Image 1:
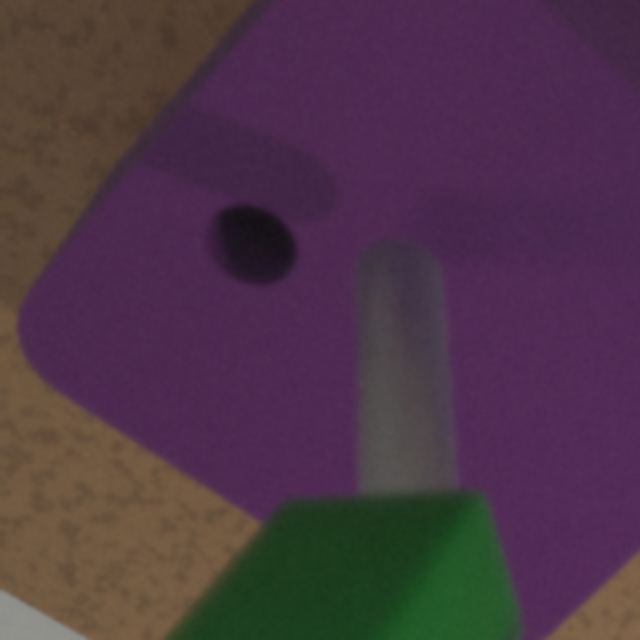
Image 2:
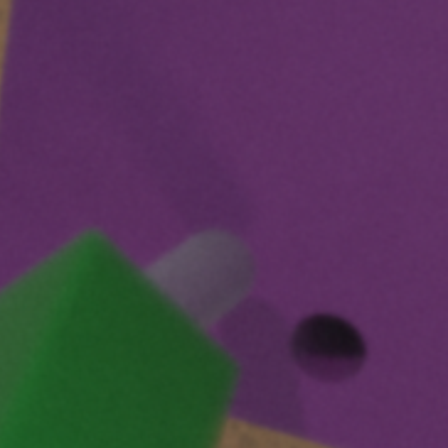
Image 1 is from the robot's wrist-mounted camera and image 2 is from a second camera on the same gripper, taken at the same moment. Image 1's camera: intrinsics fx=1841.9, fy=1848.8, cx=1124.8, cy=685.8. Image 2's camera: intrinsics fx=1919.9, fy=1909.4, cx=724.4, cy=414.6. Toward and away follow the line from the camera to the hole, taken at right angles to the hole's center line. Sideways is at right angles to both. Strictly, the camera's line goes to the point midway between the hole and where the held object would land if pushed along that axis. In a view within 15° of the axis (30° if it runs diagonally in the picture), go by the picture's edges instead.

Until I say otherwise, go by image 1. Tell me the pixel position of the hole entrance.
(251, 245)
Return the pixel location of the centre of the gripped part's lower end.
(399, 270)
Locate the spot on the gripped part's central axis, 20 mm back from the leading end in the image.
(407, 449)
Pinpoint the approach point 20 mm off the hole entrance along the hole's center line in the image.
(180, 388)
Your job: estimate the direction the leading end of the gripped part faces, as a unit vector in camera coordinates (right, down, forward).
[-0.29, -0.67, 0.68]
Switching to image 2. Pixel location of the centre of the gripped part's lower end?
(219, 266)
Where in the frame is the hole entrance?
(328, 348)
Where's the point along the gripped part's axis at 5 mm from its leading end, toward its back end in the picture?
(198, 282)
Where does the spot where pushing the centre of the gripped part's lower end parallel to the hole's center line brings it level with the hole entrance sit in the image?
(242, 236)
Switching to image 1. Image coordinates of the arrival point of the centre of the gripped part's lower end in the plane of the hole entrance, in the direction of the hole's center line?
(410, 235)
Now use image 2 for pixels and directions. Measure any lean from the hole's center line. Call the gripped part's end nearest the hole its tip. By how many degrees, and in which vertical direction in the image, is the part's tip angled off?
10° down
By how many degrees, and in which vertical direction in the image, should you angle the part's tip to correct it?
10° up
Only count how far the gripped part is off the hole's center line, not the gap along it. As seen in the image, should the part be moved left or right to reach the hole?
Right
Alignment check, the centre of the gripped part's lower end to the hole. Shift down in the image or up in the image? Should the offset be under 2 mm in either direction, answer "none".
Down
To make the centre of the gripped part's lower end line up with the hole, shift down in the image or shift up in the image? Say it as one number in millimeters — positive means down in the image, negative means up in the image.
9
